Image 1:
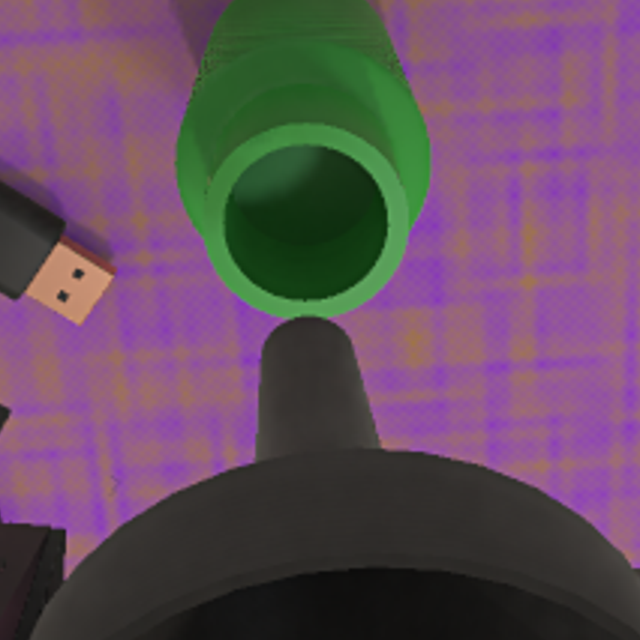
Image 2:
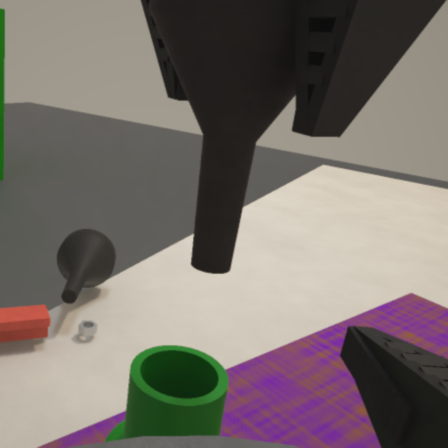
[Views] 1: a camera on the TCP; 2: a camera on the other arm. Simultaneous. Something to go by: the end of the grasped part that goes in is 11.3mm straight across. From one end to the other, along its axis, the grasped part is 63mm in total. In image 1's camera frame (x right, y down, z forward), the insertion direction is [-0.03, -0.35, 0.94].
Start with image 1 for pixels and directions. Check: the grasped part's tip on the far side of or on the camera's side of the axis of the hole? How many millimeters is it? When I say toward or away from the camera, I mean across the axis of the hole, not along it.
4.9 mm to the far side

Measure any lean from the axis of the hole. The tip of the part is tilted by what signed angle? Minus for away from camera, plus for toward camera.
+2°

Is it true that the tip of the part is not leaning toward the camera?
No

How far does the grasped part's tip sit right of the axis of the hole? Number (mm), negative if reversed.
-0.3

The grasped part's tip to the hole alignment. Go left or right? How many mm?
0.3 mm right
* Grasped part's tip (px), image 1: [307, 358]
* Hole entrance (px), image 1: [305, 224]
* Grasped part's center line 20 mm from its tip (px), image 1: [318, 462]
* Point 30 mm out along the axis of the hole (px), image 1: [309, 322]
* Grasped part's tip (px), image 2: [210, 266]
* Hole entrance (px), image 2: [179, 372]
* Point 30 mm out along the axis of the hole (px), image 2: [194, 257]
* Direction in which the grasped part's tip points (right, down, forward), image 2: [-0.11, 0.96, 0.27]
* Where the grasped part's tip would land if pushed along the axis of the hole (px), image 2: [195, 367]
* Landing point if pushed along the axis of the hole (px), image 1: [304, 265]
